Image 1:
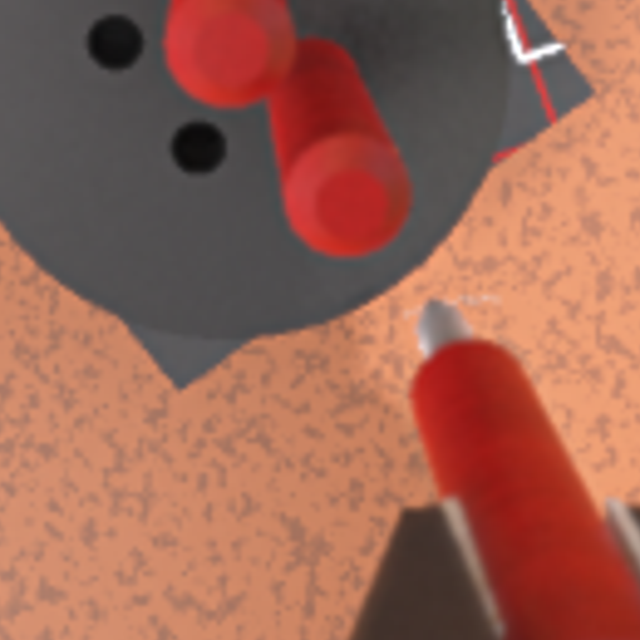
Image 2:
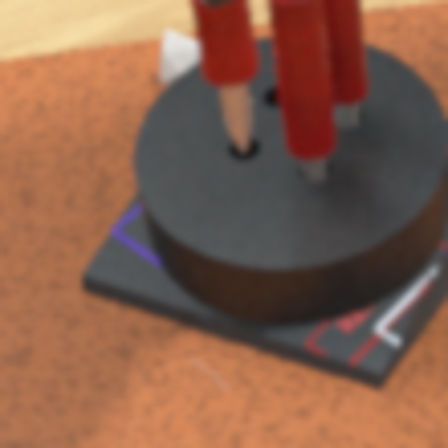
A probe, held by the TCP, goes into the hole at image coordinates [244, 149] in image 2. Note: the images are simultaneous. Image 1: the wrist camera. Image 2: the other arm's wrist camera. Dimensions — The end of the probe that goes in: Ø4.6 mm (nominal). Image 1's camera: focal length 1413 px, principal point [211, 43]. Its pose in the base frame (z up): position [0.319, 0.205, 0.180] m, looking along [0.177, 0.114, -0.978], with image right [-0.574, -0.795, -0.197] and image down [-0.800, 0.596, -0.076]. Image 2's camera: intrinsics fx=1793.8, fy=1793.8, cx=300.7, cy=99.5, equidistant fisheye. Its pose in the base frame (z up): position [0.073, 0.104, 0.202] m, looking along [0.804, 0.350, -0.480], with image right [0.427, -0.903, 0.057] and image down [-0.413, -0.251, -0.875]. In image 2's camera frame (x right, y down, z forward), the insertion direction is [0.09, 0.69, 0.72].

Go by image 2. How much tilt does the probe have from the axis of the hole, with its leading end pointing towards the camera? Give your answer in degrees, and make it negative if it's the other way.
0.0
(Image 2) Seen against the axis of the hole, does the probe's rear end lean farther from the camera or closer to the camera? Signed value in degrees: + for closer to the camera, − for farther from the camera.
0.0
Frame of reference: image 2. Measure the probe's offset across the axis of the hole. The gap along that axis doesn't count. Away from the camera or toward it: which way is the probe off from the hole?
toward
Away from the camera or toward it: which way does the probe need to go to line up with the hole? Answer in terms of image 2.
away
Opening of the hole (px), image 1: [198, 148]
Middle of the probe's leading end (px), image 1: [430, 299]
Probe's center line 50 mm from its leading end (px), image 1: [562, 616]
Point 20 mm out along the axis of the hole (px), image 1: [196, 203]
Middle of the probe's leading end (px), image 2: [243, 150]
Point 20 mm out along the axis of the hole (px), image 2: [232, 75]
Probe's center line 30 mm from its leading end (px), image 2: [223, 23]
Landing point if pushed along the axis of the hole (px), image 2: [258, 241]
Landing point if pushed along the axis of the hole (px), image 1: [396, 218]
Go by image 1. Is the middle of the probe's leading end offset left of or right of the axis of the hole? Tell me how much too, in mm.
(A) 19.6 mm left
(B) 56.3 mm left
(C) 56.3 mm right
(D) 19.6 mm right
D
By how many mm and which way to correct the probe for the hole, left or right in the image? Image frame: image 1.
19.6 mm left
